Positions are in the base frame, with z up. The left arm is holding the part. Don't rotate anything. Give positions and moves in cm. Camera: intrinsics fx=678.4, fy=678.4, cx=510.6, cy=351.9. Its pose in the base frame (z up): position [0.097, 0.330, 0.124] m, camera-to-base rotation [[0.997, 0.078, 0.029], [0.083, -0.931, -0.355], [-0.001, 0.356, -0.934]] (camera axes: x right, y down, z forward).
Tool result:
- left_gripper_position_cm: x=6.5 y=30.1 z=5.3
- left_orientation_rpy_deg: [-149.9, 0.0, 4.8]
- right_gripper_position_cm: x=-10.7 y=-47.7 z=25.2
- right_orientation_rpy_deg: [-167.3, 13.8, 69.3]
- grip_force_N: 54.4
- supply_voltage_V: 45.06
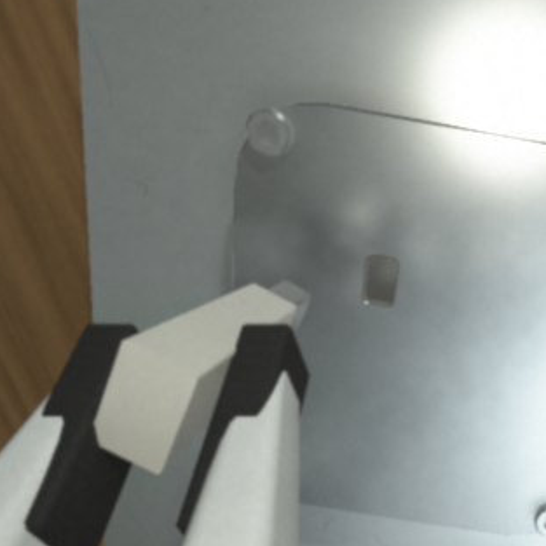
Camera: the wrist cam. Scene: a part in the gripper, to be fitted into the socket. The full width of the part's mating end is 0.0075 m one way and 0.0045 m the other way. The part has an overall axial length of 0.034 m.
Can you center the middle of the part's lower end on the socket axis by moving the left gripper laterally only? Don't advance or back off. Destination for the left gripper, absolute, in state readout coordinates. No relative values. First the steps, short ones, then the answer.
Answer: Now at x=6.5 y=30.1 z=5.3
Move by x=1.0 y=0.1 z=0.0
x: 6.5 + 1.0 = 7.5
y: 30.1 + 0.1 = 30.2
z: 5.3 + 0.0 = 5.3
Answer: x=7.5 y=30.2 z=5.3

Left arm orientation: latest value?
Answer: [-149.9, 0.0, 4.8]
